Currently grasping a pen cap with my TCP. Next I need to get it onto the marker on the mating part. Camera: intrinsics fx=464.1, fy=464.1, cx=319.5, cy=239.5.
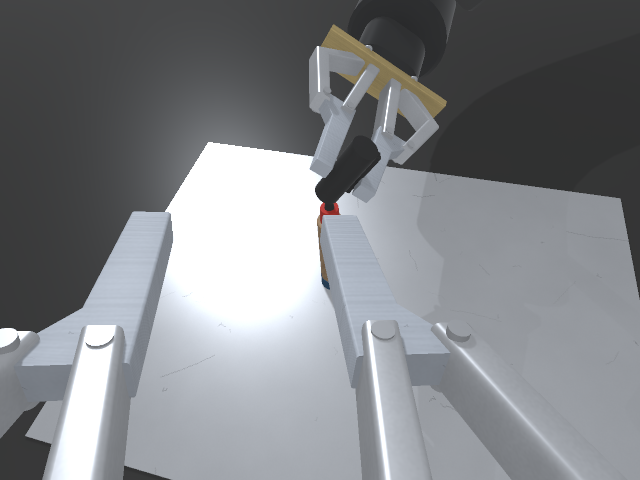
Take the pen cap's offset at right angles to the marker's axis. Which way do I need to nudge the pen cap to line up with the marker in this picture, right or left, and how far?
Right, 1.2 mm

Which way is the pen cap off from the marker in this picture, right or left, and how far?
Left, 1.2 mm

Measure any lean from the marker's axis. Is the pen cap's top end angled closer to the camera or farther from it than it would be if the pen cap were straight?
It's angled closer to the camera.

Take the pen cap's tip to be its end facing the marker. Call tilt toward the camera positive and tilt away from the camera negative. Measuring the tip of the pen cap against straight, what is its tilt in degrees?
-10.3°

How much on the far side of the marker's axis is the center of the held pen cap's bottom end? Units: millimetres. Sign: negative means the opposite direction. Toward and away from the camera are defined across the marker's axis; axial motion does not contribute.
-1.9
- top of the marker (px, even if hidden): (328,198)
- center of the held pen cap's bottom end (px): (326,193)
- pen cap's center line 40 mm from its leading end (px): (363,150)
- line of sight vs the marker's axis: 44.0°
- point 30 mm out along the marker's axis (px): (326,158)
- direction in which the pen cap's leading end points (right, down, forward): [-0.44, 0.45, 0.78]
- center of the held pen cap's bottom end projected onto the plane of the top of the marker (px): (326,201)
